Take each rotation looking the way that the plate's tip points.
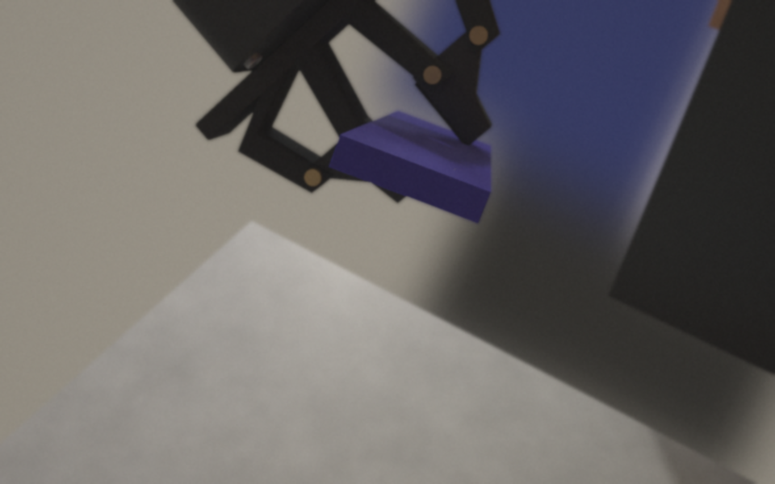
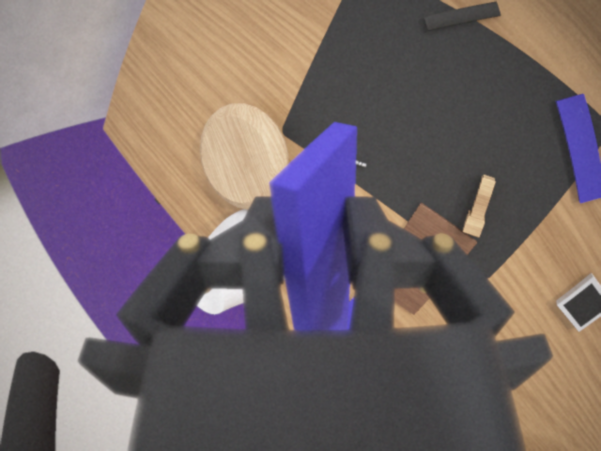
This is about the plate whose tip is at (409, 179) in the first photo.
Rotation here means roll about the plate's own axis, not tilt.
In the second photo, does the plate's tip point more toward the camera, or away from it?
Away
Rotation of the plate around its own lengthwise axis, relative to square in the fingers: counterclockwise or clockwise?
Clockwise
